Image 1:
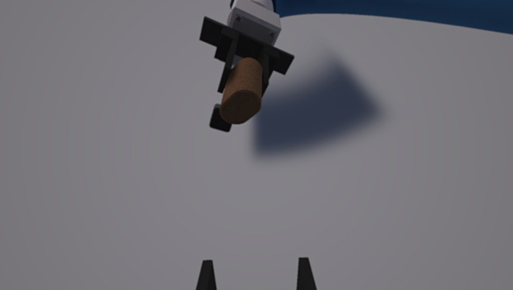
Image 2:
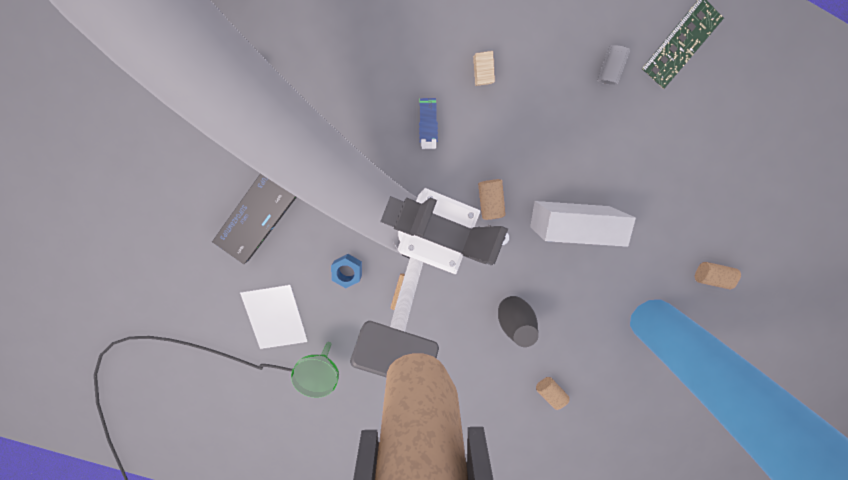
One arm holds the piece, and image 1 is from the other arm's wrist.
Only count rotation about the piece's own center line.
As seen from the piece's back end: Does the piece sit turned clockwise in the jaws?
no
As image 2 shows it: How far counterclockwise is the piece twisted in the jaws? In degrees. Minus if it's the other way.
23
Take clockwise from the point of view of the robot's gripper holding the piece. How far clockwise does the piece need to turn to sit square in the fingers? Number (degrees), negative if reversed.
23
